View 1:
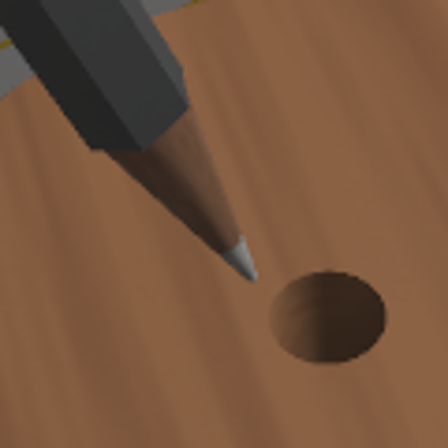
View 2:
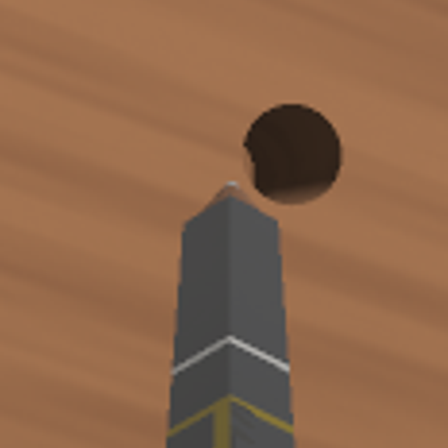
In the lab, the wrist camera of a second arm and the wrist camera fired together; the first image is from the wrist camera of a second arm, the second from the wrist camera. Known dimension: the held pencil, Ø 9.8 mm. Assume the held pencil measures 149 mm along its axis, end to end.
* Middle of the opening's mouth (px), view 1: [327, 316]
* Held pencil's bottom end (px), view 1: [252, 277]
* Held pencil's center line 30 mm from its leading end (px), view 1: [97, 51]
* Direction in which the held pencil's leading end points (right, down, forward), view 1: [0.35, 0.62, 0.70]
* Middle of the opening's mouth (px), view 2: [292, 154]
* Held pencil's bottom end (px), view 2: [231, 185]
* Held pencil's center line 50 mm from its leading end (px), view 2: [231, 339]
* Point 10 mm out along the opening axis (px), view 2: [314, 149]
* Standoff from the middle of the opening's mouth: 2 mm
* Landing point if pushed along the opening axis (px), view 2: [228, 186]
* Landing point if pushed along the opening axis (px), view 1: [253, 289]
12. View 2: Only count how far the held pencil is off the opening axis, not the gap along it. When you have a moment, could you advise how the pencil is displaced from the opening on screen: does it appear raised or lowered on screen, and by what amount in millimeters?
Lowered, 3 mm
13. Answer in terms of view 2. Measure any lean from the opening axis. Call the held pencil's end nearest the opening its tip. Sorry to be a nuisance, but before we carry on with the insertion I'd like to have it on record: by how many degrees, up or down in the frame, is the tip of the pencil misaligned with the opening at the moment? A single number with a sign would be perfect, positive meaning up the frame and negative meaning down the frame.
+16°
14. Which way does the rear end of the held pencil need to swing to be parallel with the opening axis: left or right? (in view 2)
Right
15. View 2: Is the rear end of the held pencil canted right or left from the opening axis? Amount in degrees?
Left, 11°
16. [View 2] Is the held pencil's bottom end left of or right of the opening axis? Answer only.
Left
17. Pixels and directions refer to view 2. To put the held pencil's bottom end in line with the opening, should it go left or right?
Right
